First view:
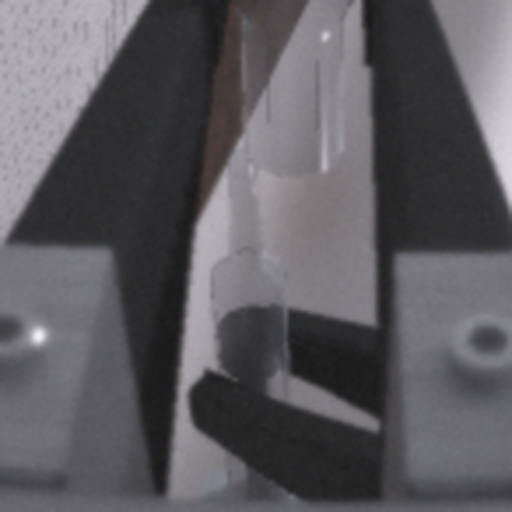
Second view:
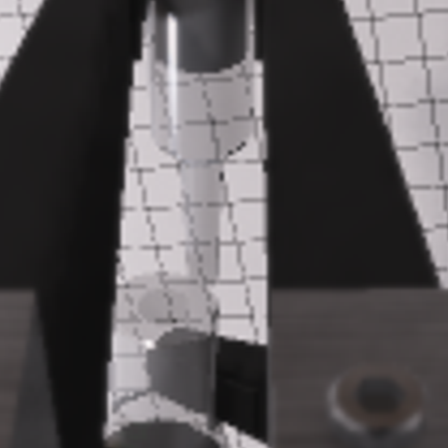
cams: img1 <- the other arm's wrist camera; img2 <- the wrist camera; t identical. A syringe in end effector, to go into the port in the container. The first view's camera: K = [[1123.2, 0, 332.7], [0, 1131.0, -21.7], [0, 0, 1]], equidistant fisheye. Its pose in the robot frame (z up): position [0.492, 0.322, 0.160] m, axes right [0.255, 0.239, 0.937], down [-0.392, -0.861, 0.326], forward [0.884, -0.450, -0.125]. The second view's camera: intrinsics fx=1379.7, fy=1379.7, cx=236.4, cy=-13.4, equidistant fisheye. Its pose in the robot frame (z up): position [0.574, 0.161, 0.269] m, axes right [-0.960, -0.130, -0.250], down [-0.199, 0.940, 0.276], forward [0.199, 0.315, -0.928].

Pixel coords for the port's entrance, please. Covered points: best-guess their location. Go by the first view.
(292, 151)

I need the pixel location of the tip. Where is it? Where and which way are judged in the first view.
(242, 156)

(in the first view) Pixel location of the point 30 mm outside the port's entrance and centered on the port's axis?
(293, 330)

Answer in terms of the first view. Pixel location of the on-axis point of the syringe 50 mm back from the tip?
(256, 420)

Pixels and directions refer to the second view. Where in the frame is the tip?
(202, 277)

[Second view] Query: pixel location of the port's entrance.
(163, 306)

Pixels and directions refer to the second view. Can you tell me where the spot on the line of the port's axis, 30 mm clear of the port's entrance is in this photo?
(169, 78)

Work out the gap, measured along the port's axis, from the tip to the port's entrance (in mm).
0.2 mm

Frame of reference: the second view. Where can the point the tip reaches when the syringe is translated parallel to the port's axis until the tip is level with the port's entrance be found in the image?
(202, 278)

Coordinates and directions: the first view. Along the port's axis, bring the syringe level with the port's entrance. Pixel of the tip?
(242, 155)

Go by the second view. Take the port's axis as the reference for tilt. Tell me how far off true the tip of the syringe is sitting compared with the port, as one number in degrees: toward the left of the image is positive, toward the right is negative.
-2°

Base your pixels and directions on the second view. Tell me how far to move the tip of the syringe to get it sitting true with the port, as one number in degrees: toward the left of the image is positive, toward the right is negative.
2°

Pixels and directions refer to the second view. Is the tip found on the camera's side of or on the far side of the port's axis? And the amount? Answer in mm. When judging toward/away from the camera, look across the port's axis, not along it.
Far side, 4.7 mm

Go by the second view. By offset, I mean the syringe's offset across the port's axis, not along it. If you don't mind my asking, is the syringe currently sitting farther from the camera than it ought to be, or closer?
farther

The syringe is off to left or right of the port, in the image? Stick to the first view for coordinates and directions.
Left

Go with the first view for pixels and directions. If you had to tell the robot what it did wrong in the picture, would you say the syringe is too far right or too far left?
I'd say it's too far left.
